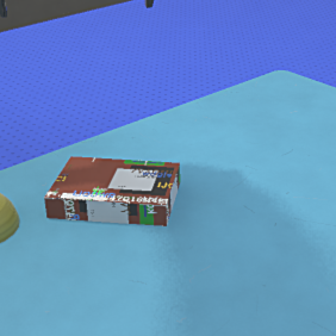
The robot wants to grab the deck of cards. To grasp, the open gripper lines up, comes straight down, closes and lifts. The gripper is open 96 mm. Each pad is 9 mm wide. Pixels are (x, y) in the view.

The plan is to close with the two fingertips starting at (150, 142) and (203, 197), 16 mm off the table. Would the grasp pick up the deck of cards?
No
